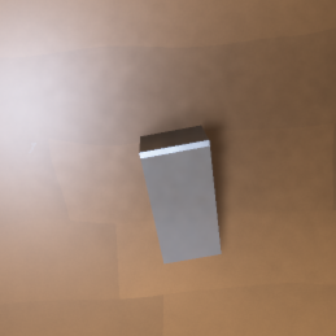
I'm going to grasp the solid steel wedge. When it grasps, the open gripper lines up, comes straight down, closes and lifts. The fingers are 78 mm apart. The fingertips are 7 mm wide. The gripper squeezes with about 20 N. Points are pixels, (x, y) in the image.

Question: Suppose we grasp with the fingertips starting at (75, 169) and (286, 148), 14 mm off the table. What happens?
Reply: It's held firmly, and lifts cleanly.
